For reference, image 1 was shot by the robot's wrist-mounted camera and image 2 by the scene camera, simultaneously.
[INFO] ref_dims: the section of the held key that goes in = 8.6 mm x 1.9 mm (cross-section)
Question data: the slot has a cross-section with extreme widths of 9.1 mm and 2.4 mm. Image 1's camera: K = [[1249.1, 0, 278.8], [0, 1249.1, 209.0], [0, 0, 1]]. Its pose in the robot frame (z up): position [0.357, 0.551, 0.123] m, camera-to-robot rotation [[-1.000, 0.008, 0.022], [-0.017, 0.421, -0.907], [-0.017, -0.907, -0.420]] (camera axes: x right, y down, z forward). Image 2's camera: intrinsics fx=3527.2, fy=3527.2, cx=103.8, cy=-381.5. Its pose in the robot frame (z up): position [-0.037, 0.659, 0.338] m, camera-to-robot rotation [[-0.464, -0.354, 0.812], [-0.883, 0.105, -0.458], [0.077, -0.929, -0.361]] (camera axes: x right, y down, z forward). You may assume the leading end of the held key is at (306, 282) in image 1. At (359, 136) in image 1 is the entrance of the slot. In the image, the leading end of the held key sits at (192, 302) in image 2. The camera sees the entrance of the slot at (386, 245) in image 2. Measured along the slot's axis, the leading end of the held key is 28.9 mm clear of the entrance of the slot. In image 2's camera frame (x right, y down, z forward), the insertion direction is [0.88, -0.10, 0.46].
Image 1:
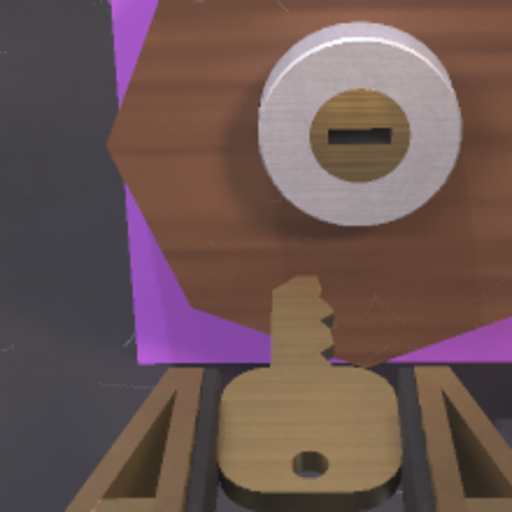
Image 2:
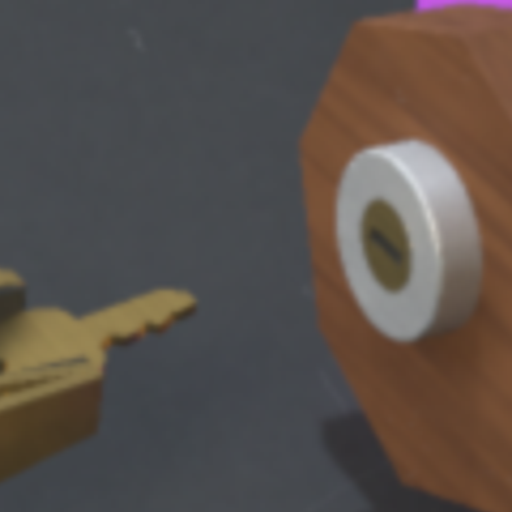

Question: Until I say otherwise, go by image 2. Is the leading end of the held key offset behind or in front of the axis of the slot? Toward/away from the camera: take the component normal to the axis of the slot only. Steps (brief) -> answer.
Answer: Image 2: leading end at (192, 302), slot at (386, 245)
Image 1: leading end at (306, 282), slot at (359, 136)
Let g be the gap along the axis, d the offset away from image 2's camera, and s the offset downward in image 2
s ≈ 2.0 mm
In image 2 it looks 30.7 mm out along the axis: 0.87 g + 0.5 d = 30.7
In image 1 it looks -8.8 mm across the axis (right is positive): -0.87 d + 0.49 s = -8.8
Solving: g = 28.8 mm, d = 11.2 mm
Answer: behind
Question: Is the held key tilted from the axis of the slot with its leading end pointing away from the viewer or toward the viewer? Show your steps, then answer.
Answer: If it were straight, the held key would be seen about 63° from end-on
It's seen about 68° from end-on
Its back end leans 68 - 63 = 5° away from the viewer, so its leading end points toward the viewer
Answer: toward
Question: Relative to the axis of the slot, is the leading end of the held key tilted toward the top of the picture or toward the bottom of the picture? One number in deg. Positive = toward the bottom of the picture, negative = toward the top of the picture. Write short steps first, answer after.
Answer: Leading end at (192, 302)
30 mm back along its center line: (17, 366)
If it were straight, that would be at (17, 341)
The difference has a component of 24.8 px toward the bottom of the picture
At about 6.85 px/mm, that's 24.8 / 6.85 = 3.6 mm
Its back end leans asin(3.6 / 30) = 7° that way, so its leading end points toward the top of the picture
Answer: -7
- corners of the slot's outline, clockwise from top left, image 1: (328, 128), (391, 128), (391, 144), (328, 144)
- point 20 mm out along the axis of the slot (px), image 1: (366, 192)
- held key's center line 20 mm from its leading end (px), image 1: (308, 387)
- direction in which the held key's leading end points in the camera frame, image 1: [0.01, -0.55, 0.84]
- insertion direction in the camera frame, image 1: [0.02, -0.42, 0.91]
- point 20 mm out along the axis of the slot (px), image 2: (274, 270)
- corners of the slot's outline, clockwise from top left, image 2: (371, 224), (402, 253), (401, 267), (369, 238)
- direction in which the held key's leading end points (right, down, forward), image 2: [0.88, -0.24, 0.41]
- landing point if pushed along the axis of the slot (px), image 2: (354, 266)
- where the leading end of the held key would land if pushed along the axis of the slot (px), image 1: (306, 189)
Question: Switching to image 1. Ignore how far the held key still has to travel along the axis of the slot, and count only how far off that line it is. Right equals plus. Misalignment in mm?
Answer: -8.3 mm
